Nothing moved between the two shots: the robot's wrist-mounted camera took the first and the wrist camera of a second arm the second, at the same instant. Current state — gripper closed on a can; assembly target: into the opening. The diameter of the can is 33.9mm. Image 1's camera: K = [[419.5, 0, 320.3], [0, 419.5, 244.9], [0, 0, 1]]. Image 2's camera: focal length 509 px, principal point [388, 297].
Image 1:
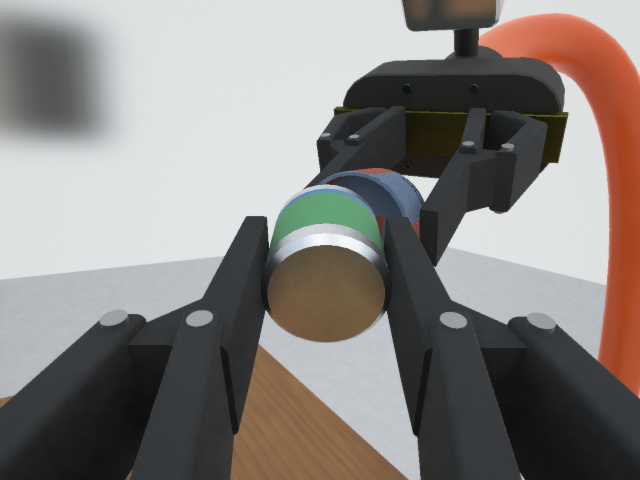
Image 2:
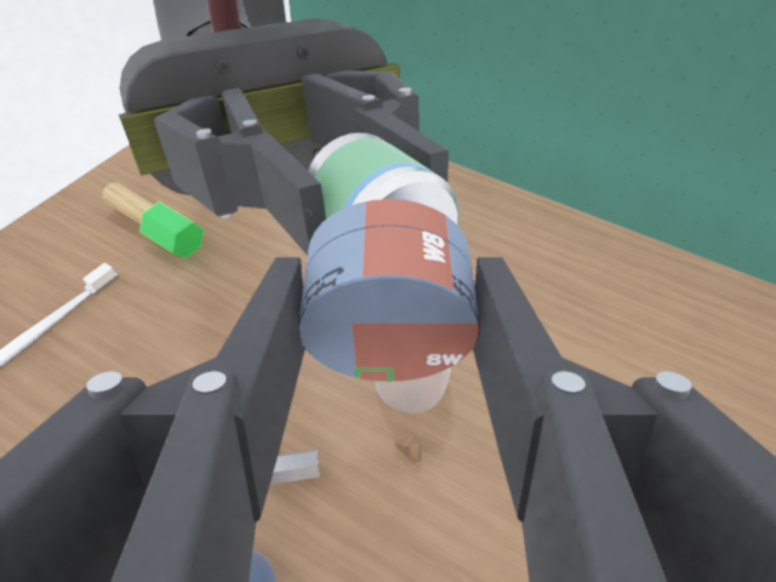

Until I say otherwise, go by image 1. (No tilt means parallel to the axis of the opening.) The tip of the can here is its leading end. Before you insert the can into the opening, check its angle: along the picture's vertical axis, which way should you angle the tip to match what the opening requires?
Down

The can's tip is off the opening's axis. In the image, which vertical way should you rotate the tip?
Down

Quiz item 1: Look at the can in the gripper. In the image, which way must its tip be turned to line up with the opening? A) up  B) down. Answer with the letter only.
B

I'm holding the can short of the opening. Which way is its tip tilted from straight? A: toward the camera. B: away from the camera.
B

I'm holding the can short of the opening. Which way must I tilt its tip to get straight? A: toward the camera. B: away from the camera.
A

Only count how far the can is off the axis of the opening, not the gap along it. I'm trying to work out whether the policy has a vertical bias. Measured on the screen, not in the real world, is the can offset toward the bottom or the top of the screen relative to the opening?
Top

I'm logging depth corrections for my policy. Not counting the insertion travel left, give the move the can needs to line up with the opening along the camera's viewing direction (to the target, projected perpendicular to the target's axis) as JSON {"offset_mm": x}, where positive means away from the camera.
{"offset_mm": -5}

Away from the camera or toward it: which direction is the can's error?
Away from the camera.
